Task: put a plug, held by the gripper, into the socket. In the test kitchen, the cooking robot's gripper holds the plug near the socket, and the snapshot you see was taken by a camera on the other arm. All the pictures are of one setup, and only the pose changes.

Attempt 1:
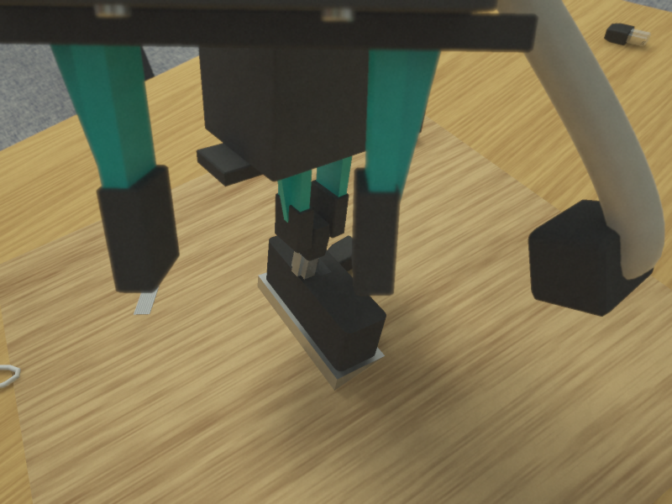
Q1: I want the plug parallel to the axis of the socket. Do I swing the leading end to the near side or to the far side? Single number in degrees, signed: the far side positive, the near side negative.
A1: 0
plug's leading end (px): (302, 270)
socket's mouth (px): (319, 266)
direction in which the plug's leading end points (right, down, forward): [-0.21, 0.75, 0.63]
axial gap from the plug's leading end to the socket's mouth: 0.8 mm

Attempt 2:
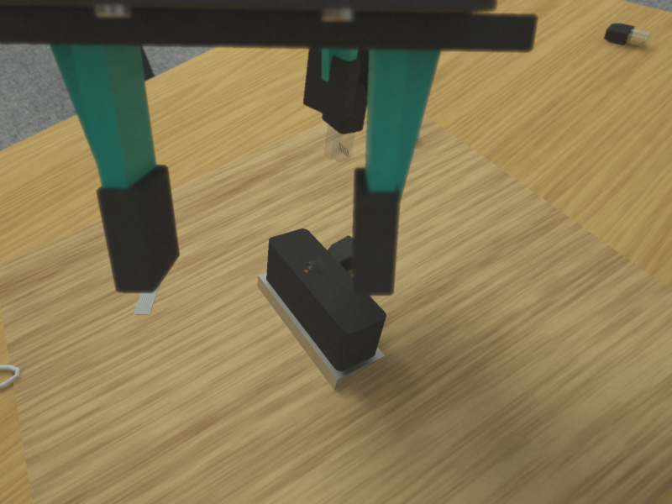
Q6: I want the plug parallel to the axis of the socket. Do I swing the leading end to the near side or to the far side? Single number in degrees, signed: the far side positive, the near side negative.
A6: 0
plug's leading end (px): (337, 155)
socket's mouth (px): (319, 266)
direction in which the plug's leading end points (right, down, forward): [-0.14, 0.76, 0.63]
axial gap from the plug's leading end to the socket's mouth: 66.9 mm

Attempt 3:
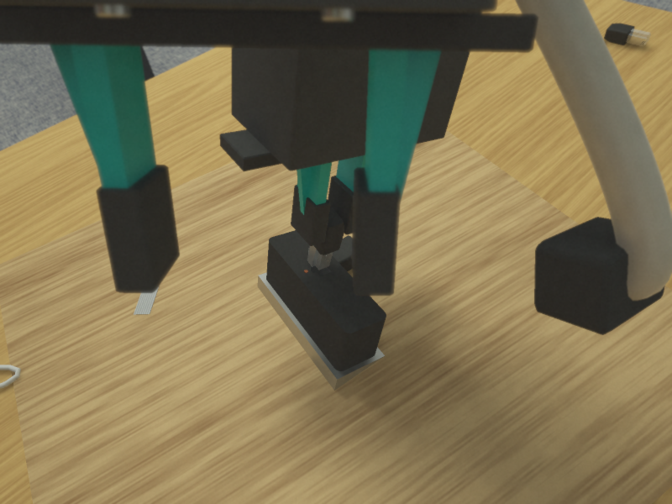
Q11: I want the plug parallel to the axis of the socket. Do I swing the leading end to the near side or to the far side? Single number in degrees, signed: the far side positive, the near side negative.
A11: -8
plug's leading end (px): (318, 260)
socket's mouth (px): (319, 266)
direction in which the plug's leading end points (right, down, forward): [-0.19, 0.66, 0.73]
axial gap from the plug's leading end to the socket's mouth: 2.6 mm

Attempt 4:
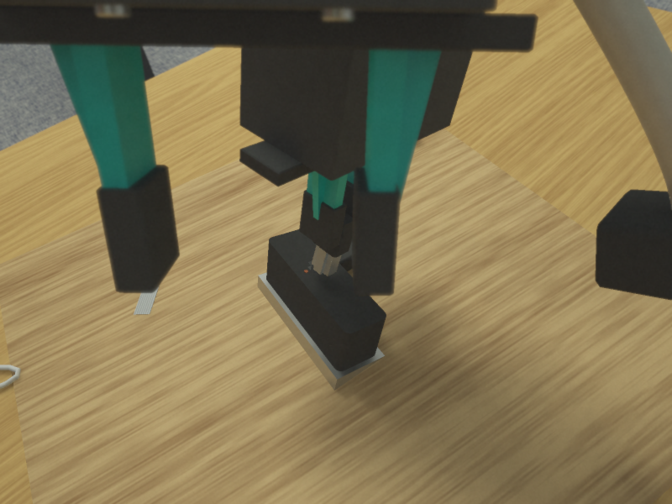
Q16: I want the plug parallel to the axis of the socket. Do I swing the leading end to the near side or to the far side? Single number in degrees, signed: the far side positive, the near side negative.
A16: 1
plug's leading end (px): (323, 268)
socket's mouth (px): (319, 266)
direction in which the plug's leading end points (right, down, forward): [-0.24, 0.76, 0.61]
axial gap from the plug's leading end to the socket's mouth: 6.5 mm
